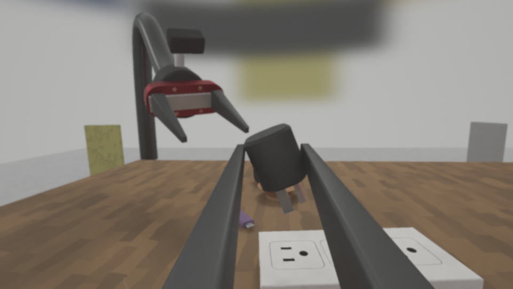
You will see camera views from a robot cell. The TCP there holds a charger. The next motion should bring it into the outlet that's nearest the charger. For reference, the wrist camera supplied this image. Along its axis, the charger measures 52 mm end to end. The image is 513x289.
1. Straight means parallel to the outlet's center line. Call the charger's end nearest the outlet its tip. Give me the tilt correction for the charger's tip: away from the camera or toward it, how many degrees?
Toward the camera, 6.5°
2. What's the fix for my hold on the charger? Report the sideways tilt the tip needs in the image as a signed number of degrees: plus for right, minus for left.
-20.6°
